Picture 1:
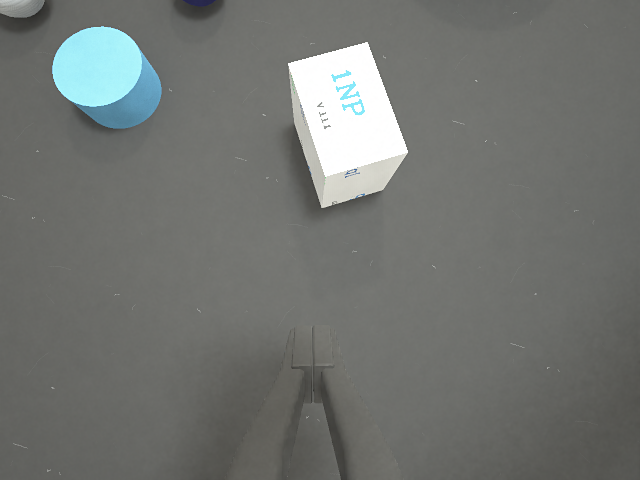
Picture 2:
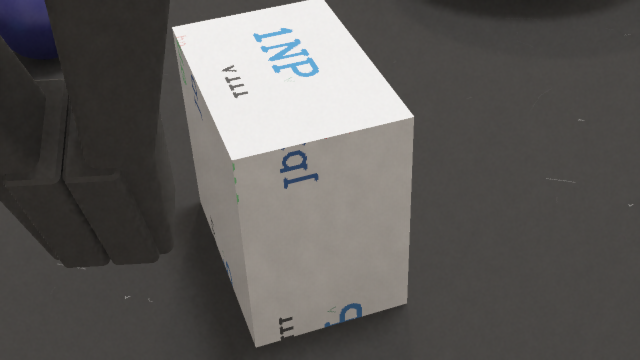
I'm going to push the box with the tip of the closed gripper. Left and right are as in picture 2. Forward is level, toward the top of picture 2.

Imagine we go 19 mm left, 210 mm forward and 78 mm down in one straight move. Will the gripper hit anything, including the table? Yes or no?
Yes
